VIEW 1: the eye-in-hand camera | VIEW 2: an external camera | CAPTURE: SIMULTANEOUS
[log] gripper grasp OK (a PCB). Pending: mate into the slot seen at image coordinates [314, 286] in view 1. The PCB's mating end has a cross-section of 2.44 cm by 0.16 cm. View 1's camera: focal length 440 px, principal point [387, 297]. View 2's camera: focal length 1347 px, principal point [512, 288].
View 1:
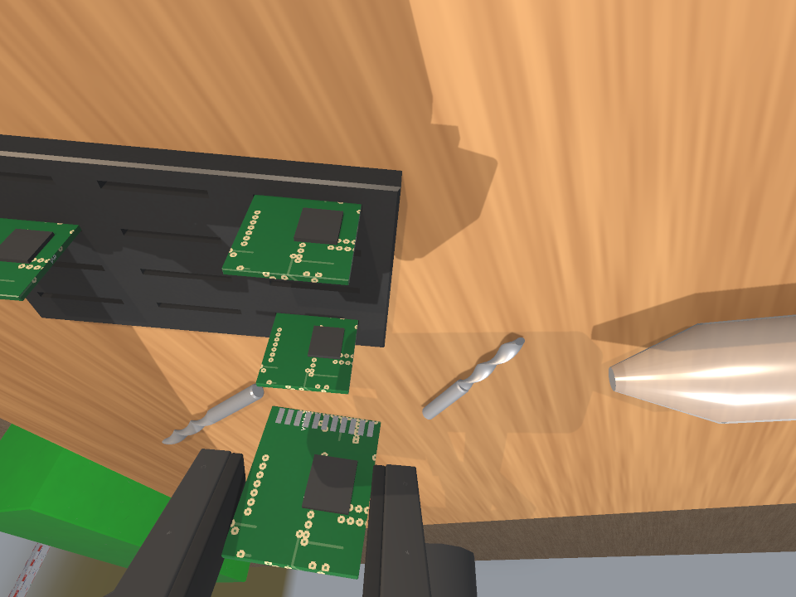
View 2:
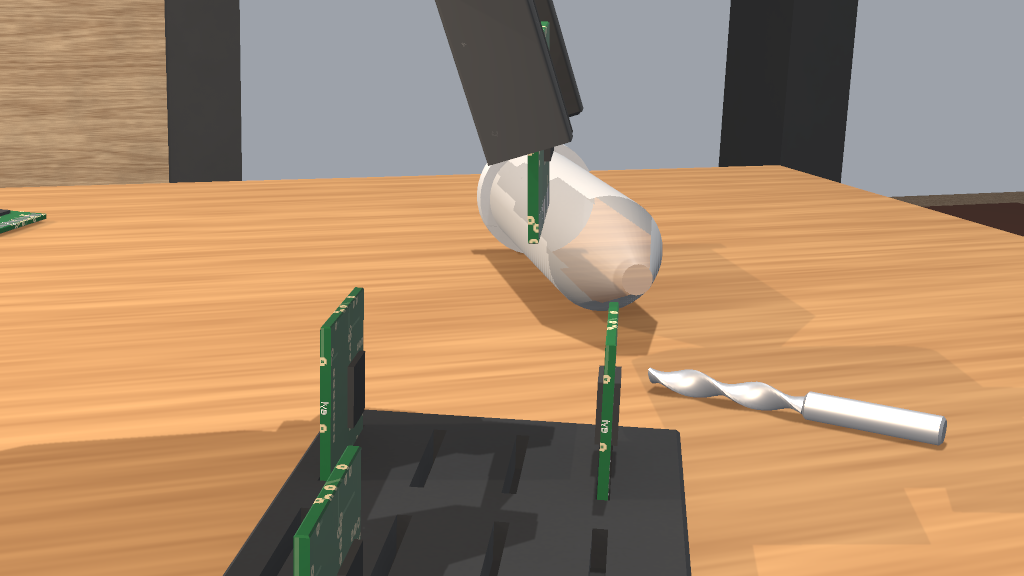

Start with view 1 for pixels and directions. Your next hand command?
Tilt the PCB's rear end 4.1° to the right, pivoting on its leading end. Move the PCB 9.0 mm to the left. Then push it straight in.
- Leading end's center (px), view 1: [326, 415]
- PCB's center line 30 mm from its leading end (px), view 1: [289, 567]
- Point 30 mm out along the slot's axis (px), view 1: [292, 380]
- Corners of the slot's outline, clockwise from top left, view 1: [269, 280], [360, 288], [359, 293], [270, 285]
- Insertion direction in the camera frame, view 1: [0.06, -0.74, 0.67]
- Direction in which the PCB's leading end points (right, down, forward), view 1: [0.12, -0.70, 0.70]
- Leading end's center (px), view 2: [539, 223]
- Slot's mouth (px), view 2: [516, 462]
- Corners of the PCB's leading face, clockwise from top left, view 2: [539, 204], [549, 204], [538, 244], [527, 244]
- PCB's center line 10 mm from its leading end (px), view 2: [539, 161]
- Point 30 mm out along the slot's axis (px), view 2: [523, 278]
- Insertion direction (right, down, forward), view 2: [-0.04, 0.97, 0.25]
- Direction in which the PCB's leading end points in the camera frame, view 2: [0.01, 0.95, 0.31]
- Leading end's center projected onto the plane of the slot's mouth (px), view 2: [530, 443]
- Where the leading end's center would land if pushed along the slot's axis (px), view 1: [346, 293]
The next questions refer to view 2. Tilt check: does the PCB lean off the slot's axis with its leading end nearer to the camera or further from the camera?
Further
